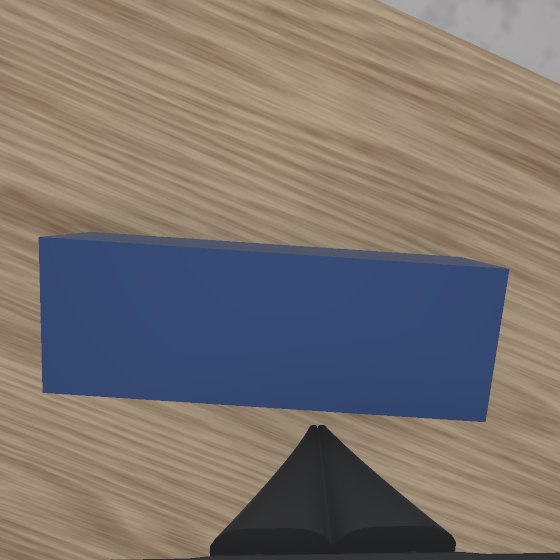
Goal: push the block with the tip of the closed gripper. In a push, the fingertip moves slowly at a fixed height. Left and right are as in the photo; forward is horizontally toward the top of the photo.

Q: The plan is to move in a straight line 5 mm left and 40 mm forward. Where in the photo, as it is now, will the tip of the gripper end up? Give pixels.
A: (302, 321)

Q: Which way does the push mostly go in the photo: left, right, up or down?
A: up

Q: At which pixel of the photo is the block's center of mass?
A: (270, 318)

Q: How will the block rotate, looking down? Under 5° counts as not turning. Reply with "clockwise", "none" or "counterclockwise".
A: counterclockwise
